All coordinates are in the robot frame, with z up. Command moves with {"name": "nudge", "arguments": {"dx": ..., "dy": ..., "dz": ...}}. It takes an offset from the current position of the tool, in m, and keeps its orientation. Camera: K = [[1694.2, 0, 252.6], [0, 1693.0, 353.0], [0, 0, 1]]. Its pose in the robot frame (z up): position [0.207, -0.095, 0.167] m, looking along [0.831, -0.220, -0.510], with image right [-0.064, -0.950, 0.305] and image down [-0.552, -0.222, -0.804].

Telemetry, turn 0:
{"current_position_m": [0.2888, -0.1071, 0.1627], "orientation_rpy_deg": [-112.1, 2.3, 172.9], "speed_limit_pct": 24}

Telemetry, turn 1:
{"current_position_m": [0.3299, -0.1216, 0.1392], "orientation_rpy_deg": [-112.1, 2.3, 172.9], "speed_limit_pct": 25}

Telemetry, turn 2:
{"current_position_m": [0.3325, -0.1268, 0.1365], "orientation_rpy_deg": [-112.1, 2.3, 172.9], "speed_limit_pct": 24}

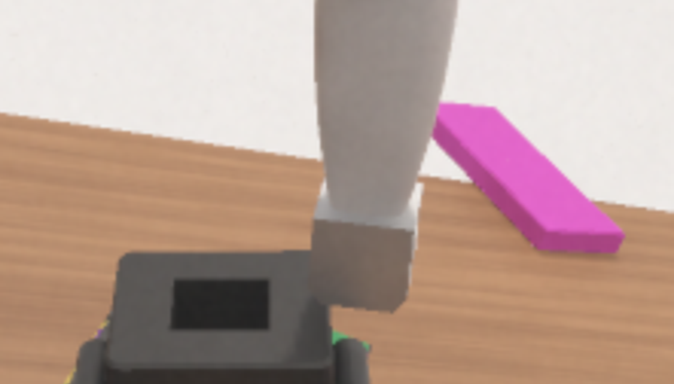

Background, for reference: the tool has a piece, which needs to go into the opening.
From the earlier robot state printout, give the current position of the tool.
[0.3325, -0.1268, 0.1365]

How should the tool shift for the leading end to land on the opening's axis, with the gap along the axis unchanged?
{"name": "nudge", "arguments": {"dx": 0.0012, "dy": 0.0116, "dz": -0.0038}}
